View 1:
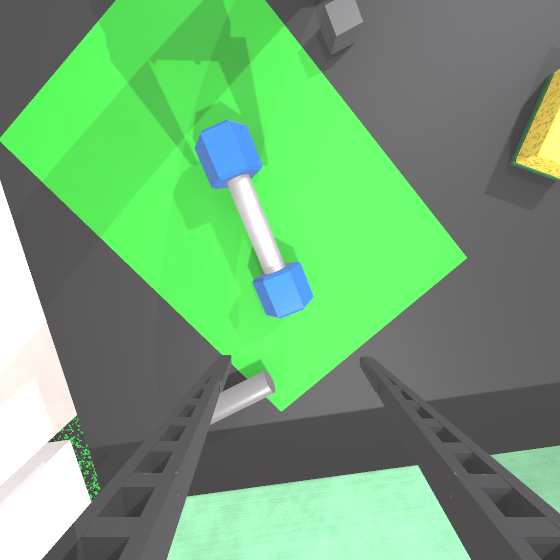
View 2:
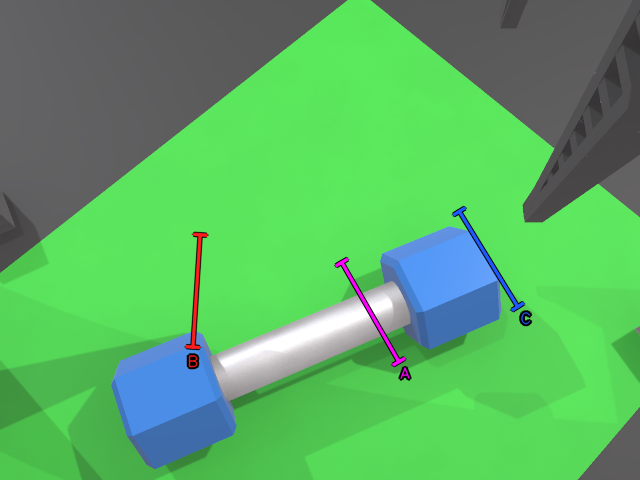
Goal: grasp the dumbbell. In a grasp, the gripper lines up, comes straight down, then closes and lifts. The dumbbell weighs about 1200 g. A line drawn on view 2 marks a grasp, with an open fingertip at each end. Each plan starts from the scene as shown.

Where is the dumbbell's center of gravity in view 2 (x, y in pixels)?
(311, 339)

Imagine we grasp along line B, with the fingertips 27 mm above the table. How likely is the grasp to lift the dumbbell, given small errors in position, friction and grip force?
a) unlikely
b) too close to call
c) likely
a

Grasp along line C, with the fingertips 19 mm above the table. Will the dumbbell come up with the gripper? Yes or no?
No
